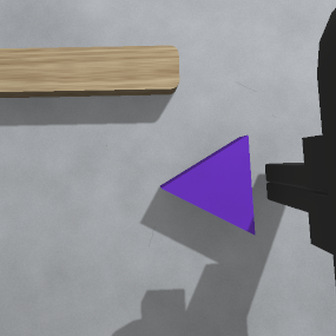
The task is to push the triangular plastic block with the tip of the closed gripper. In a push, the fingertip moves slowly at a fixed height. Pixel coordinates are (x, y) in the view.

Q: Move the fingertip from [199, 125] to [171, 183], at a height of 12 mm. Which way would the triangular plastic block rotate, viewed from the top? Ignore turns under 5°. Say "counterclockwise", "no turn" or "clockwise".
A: counterclockwise
